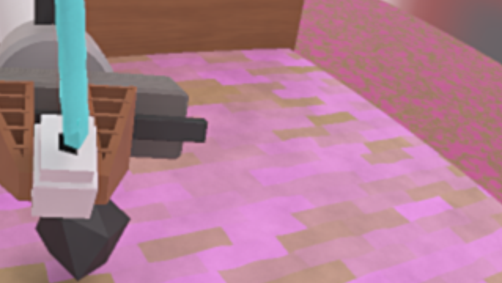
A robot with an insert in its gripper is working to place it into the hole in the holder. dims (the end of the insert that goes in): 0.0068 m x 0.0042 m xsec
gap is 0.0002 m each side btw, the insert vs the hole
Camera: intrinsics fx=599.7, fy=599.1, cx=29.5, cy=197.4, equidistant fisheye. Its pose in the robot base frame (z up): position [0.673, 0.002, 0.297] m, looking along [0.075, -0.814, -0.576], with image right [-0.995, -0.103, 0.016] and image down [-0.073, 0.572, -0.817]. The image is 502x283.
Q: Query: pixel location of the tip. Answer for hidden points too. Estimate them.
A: (76, 140)

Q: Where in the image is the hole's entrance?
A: (67, 142)

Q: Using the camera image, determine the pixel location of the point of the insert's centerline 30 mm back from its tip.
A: (70, 24)

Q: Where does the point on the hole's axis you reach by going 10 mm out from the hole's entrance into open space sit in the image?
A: (71, 119)

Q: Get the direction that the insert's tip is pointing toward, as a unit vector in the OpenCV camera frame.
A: [0.08, 0.75, 0.65]

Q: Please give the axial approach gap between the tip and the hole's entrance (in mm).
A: 4.8 mm

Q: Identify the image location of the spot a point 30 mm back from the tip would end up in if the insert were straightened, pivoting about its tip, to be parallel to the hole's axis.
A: (90, 59)

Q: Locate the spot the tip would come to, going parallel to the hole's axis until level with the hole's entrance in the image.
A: (74, 150)

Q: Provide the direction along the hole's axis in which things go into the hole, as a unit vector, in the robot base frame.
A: [0.06, -0.47, -0.88]

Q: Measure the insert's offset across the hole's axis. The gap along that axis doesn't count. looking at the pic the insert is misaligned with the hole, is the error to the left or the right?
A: to the right

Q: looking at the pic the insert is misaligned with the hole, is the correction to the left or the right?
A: to the left

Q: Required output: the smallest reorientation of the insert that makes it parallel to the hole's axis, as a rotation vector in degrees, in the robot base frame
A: [-22, -8, 3]

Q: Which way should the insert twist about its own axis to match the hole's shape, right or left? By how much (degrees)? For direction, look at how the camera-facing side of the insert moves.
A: right, 21°

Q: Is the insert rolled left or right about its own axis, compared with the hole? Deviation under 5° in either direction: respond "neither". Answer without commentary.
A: left

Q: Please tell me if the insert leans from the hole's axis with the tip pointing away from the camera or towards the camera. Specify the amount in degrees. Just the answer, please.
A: towards, 21°

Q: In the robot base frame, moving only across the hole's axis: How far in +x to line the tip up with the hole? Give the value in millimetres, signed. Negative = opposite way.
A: +1.7

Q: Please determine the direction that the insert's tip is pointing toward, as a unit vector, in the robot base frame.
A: [-0.08, -0.11, -0.99]

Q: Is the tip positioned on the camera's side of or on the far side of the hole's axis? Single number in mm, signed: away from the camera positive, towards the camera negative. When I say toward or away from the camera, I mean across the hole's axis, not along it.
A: -2.2

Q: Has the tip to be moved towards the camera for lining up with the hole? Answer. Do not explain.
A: no

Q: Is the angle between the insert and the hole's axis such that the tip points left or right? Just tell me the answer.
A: right

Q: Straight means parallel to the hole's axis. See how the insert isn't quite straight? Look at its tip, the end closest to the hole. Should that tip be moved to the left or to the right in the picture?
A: Left
